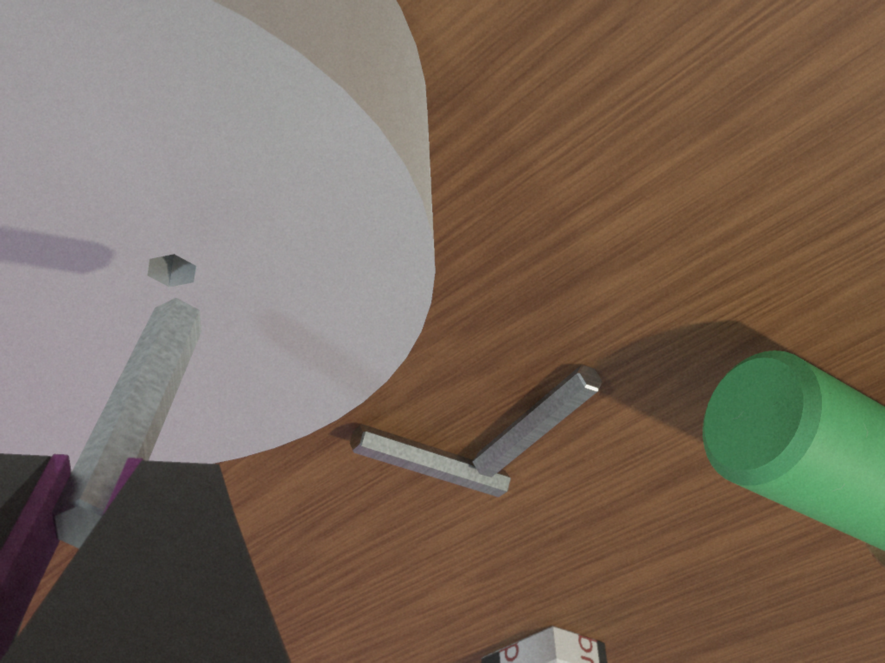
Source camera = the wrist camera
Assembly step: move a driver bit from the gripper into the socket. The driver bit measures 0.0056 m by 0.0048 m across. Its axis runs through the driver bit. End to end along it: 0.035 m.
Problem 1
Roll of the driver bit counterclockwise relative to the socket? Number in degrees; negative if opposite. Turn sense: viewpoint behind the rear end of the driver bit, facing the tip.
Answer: +13

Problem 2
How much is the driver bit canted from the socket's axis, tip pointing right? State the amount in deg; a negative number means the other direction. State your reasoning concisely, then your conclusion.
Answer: Tip at (178, 318)
30 mm back along its center line: (99, 491)
If it were straight, that would be at (144, 576)
The difference has a component of 54.8 px left
At about 11.71 px/mm, that's 54.8 / 11.71 = 4.7 mm
Its rear end leans asin(4.7 / 30) = 9° that way, so its tip points right
=> +9

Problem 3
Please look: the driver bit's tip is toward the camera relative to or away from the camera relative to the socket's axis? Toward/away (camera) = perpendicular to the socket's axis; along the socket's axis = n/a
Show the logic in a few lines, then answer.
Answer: Tip at (178, 318), socket at (171, 270)
Gap along the axis ≈ 9.4 mm
Pushed straight in, it lands at (187, 253)
Its miss has a component of 19.4 px toward the camera
Scale that way ≈ 5.57 px/mm
Offset = 19.4 / 5.57 = 3.5 mm
=> Toward

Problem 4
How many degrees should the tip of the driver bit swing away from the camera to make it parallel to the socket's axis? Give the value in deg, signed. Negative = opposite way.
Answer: -22

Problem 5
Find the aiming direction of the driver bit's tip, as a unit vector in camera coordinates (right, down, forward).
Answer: [0.01, -0.50, 0.87]

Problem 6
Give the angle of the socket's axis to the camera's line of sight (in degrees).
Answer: 51

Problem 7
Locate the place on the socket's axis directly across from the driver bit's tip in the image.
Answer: (162, 335)

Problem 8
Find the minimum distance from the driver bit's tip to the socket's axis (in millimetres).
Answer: 3.8
